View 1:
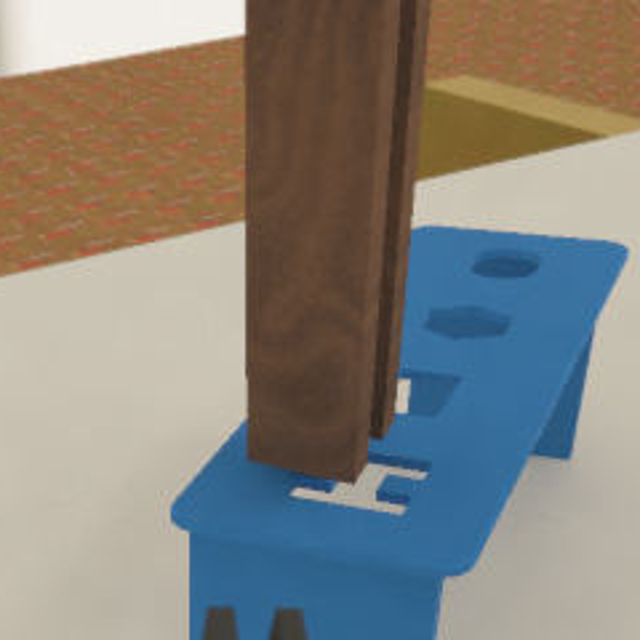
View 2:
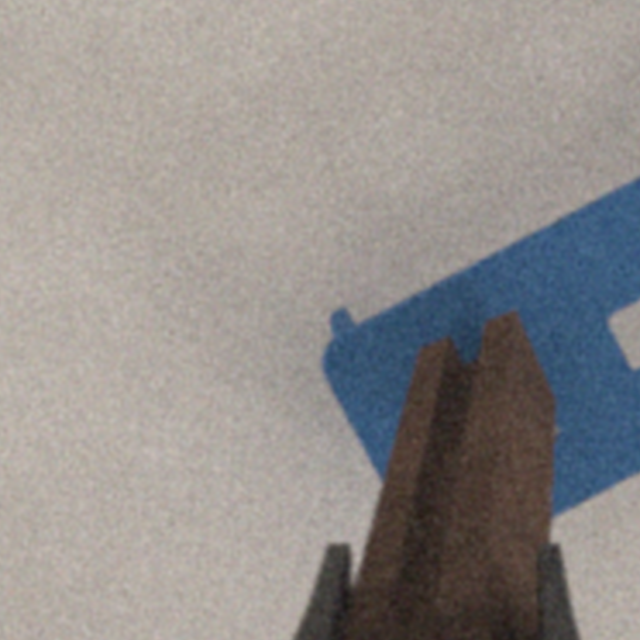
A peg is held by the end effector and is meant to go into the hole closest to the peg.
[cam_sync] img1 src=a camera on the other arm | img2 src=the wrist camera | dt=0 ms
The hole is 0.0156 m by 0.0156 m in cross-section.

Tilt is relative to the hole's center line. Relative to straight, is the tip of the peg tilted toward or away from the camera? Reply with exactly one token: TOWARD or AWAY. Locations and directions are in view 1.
AWAY
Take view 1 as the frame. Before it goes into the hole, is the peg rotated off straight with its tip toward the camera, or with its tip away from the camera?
It's rotated with its tip away from the camera.
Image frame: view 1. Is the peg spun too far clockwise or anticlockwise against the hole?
clockwise
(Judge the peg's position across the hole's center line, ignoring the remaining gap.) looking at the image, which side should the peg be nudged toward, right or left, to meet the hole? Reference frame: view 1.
right
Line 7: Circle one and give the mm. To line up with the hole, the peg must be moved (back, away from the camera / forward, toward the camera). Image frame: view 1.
Forward, toward the camera, 4 mm
